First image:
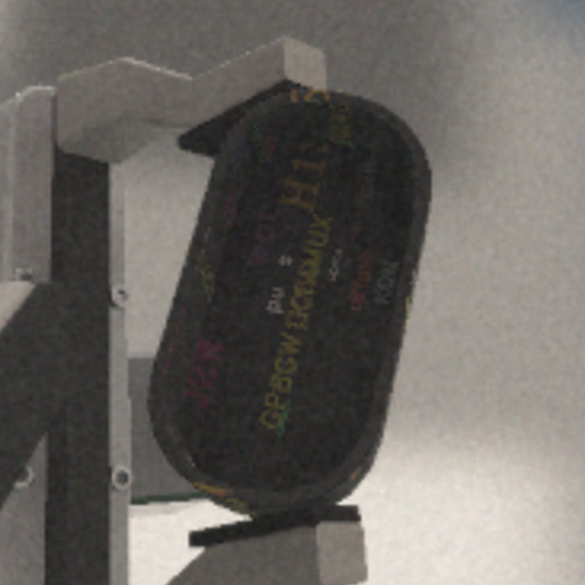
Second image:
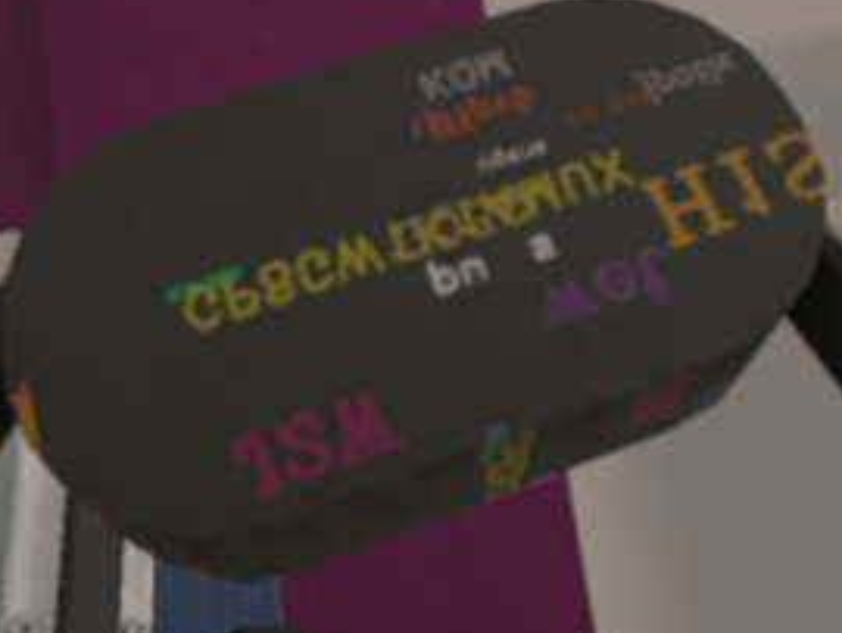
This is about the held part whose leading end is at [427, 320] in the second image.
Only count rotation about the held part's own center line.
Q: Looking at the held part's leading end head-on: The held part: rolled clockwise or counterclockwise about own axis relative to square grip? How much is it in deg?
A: 18 degrees clockwise
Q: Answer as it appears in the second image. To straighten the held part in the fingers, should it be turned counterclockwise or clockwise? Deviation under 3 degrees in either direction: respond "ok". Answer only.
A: Clockwise
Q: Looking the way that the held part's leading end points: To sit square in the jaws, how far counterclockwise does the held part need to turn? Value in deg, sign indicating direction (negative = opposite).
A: -18
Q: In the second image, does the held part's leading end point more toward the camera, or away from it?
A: Away
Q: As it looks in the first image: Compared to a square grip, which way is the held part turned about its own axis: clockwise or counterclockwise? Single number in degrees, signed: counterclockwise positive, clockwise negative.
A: -18
